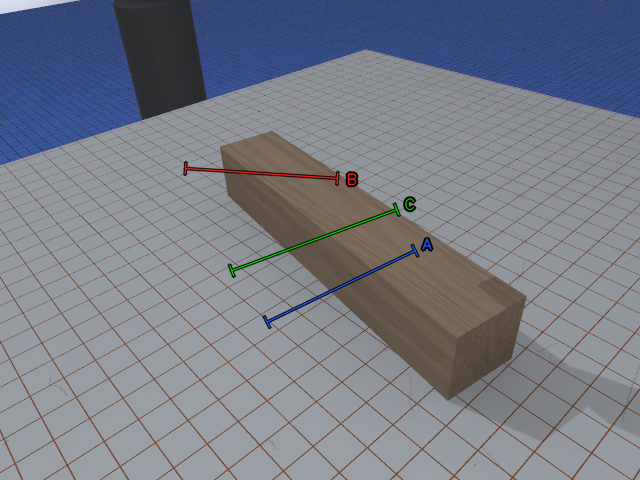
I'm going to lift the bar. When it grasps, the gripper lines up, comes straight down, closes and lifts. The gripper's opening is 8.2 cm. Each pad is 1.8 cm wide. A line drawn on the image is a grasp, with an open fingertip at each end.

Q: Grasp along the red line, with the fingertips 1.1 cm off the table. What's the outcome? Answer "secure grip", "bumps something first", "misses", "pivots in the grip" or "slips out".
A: slips out
